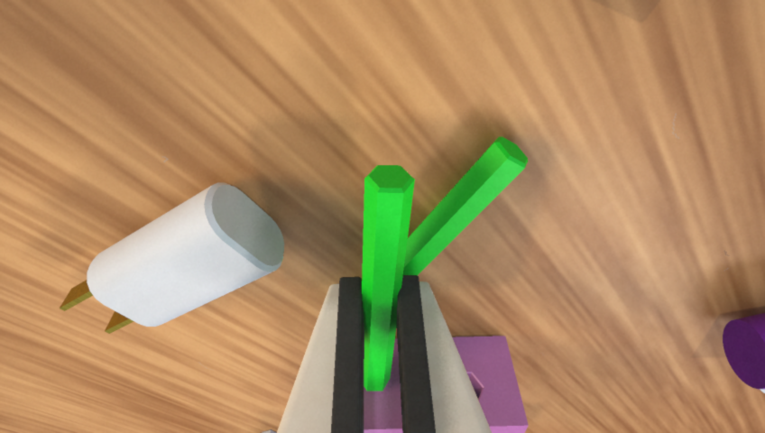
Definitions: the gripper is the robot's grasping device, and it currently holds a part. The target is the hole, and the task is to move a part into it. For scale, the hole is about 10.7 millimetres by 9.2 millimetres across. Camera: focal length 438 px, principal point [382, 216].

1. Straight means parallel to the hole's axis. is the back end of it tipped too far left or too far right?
right
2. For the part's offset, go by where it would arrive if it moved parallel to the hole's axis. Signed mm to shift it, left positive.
-26.9 mm
